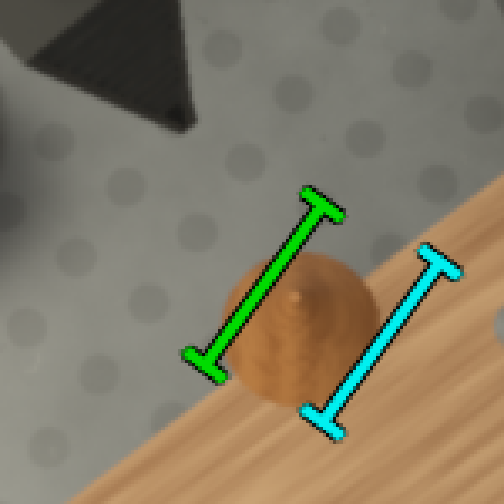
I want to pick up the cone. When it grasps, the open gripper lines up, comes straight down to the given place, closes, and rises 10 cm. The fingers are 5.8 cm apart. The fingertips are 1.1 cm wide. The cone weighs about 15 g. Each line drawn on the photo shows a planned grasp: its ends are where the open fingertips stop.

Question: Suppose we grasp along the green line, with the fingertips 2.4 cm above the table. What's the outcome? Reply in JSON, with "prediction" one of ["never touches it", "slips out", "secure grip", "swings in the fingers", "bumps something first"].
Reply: {"prediction": "slips out"}
